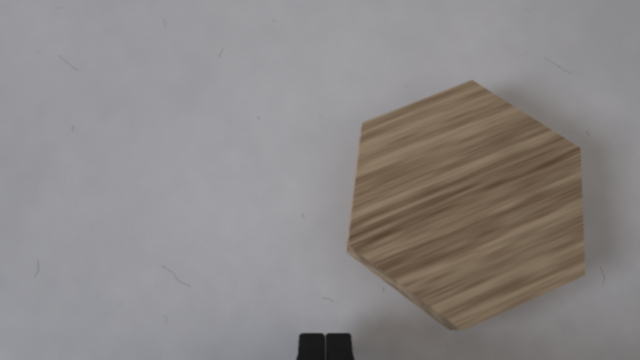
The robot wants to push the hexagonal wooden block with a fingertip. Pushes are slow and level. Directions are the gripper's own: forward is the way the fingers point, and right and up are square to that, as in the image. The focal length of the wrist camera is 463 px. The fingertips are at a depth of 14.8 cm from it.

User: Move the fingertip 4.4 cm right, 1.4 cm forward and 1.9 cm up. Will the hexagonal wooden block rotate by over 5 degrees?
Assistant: Yes
